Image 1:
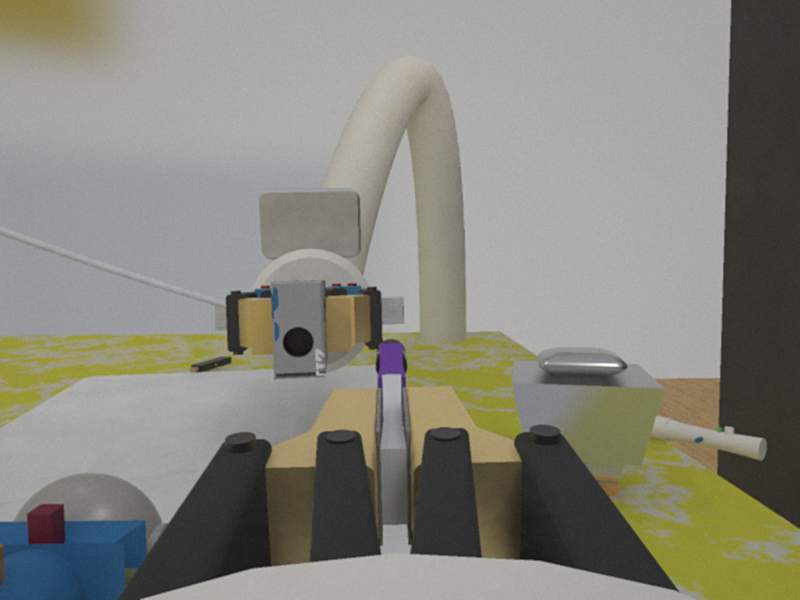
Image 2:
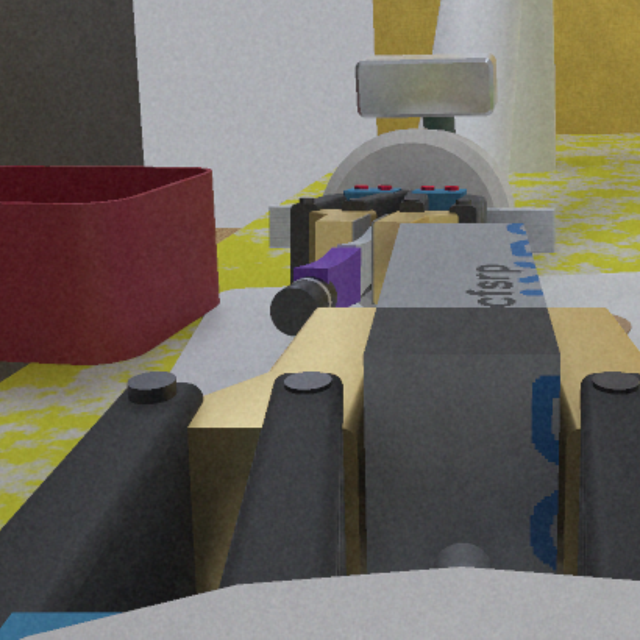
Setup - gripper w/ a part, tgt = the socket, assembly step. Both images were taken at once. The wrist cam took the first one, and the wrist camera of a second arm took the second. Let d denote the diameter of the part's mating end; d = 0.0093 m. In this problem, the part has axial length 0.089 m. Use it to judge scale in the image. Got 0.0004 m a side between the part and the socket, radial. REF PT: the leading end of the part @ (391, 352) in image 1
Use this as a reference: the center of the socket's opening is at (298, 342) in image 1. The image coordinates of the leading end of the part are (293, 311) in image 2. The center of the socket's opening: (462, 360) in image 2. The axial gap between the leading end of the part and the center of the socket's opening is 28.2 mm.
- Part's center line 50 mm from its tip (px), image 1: (392, 407)
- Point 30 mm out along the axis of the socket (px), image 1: (291, 352)
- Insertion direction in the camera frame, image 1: [-0.10, -0.04, 0.99]
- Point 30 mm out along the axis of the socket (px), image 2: (462, 300)
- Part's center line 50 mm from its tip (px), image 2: (349, 271)
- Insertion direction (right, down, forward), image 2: [0.00, 0.17, -0.98]
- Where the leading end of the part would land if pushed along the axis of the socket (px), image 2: (261, 370)
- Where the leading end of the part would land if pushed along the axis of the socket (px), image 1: (384, 343)

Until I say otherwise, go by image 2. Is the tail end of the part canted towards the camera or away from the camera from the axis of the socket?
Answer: Away

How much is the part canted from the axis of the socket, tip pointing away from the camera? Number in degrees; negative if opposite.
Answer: -6

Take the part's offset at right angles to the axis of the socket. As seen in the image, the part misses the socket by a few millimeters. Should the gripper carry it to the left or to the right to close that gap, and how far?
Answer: To the right, 29.3 mm

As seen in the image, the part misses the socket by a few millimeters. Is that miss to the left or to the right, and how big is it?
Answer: To the left, 29.3 mm

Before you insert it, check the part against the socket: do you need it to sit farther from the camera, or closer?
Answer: Closer

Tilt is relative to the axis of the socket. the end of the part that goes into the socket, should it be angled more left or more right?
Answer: right

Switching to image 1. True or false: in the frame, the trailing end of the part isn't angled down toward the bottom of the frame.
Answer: False

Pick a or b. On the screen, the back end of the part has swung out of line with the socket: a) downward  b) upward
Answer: a
